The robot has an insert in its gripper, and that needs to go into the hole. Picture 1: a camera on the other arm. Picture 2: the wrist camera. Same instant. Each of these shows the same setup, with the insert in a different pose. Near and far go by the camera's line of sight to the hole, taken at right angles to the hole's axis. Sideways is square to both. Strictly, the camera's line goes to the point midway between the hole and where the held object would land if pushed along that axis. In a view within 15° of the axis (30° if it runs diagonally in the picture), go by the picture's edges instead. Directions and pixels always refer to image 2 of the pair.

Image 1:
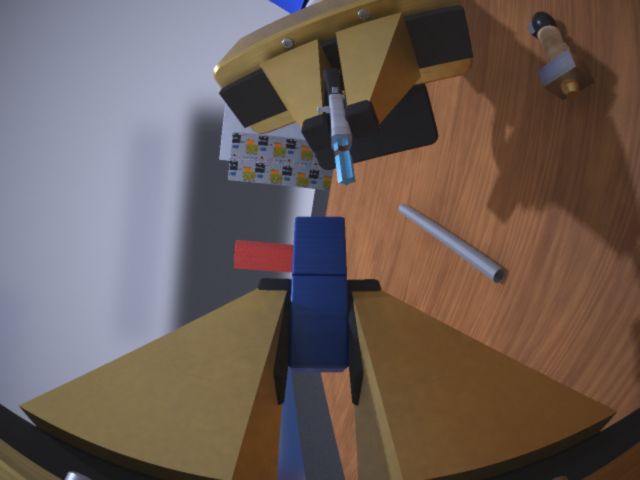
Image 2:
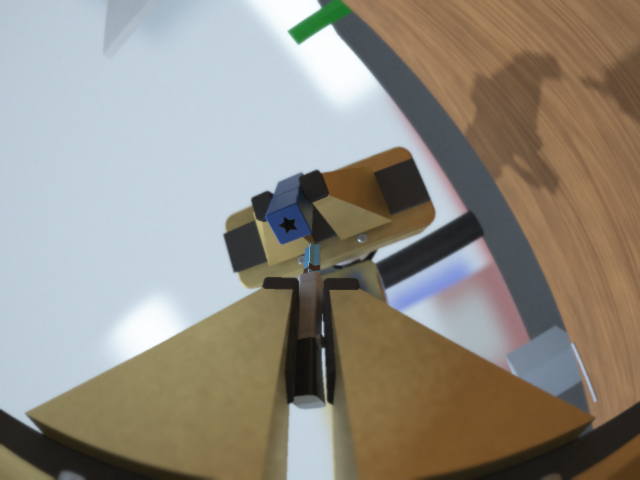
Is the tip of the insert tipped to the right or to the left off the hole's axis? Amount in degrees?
0°
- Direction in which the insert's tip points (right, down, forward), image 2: [0.01, -0.61, 0.79]
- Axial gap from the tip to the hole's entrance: 11.6 mm

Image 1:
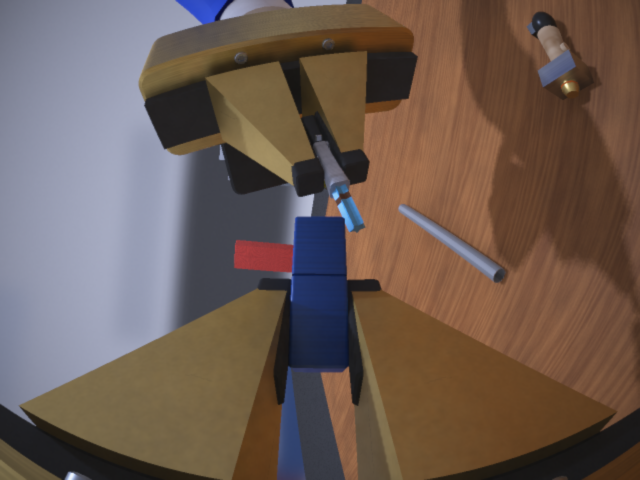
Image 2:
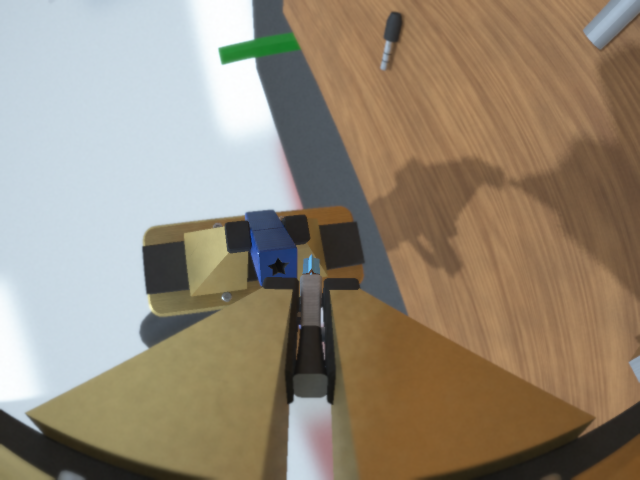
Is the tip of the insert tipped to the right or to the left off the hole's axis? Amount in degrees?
16° right
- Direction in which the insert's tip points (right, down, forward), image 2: [-0.02, -0.41, 0.91]
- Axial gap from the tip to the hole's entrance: 1.1 mm
